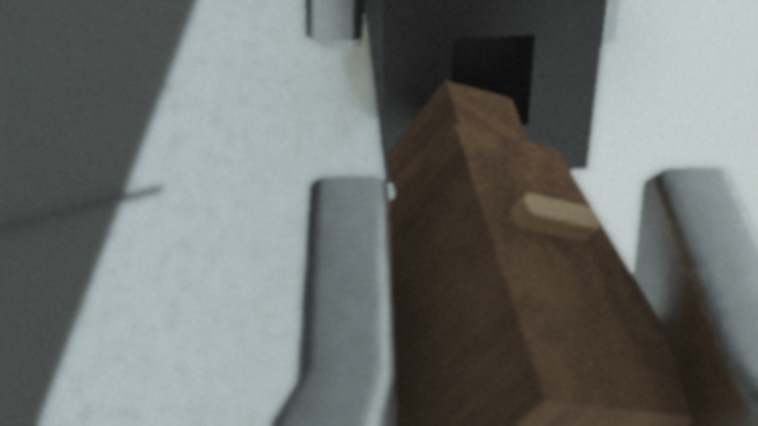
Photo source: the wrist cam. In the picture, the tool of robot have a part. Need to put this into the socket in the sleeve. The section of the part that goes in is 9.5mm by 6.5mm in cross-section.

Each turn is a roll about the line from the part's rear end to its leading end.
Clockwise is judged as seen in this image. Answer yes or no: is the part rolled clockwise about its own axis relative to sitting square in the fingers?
Yes
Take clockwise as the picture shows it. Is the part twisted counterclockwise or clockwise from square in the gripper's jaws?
Clockwise
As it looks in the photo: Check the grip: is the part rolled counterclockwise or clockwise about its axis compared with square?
Clockwise
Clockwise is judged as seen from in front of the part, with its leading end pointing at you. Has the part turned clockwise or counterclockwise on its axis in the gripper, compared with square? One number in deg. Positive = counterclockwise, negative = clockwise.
31
